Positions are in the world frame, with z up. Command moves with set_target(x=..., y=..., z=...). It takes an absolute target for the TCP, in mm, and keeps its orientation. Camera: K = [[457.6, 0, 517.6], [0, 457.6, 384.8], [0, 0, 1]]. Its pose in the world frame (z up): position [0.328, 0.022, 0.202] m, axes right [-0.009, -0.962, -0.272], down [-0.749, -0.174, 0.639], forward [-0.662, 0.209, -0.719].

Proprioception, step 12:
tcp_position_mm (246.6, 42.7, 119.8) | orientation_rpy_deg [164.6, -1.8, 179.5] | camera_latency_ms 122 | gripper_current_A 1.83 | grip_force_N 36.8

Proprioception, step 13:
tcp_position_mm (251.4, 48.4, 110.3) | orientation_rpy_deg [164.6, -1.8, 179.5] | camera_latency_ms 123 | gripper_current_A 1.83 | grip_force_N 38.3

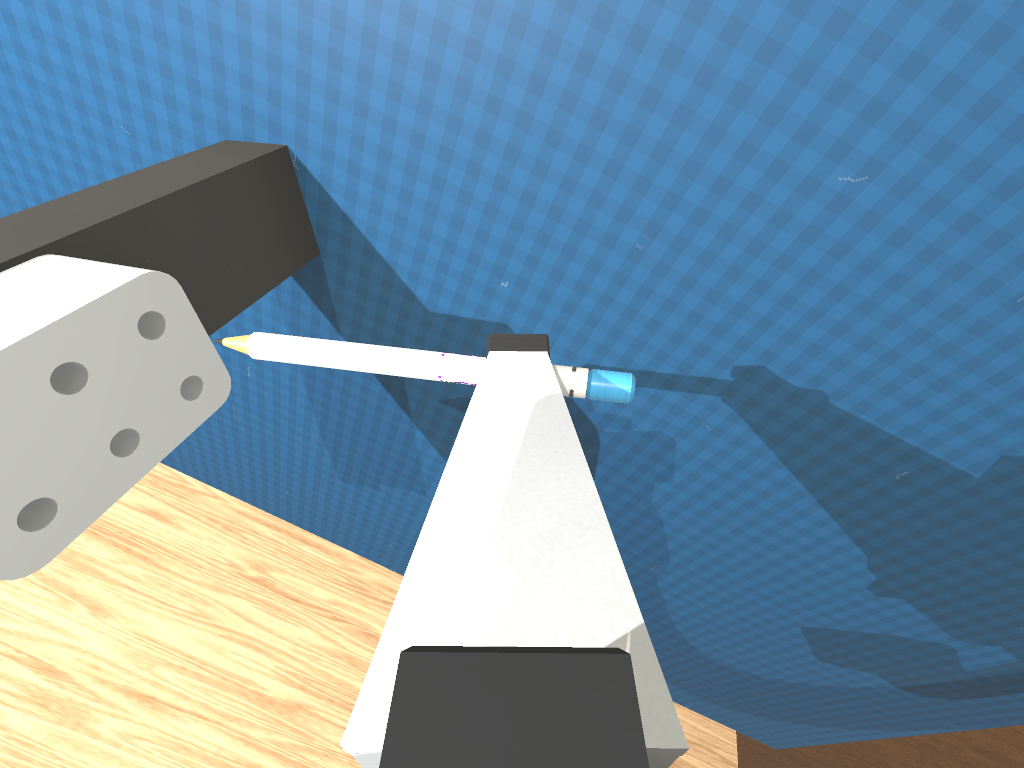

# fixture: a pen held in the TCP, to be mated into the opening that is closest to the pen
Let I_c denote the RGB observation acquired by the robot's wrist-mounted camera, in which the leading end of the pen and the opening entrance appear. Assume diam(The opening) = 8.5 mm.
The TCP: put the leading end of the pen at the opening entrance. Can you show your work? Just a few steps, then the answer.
Now at (251.4, 48.4, 110.3)
Move by (1.3, 21.6, -0.1)
x: 251.4 + 1.3 = 252.7
y: 48.4 + 21.6 = 70.0
z: 110.3 - 0.1 = 110.2
Final answer: set_target(x=252.7, y=70.0, z=110.2)
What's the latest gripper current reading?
1.83 A
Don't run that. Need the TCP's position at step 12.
(246.6, 42.7, 119.8)
